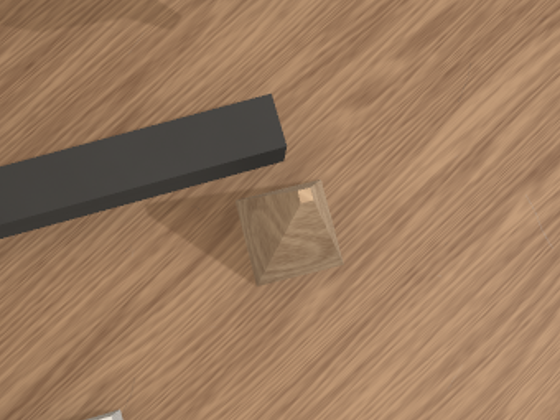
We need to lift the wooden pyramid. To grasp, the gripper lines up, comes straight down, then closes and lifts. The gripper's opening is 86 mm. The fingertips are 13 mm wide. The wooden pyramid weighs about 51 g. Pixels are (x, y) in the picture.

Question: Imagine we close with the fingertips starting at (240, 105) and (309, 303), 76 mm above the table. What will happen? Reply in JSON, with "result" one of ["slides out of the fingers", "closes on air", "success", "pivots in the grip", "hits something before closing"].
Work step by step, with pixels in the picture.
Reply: Way in: clear.
The fingers overlap it by 19 mm from their tips.
Width at the pads: 14 mm
Once gripped, the pads press on it about 15° from head-on.
Weight: about 51 g
Center of mass: (292, 224), 5 mm horizontally from the middle of where it's gripped
The pads can hold that.
Answer: {"result": "success"}
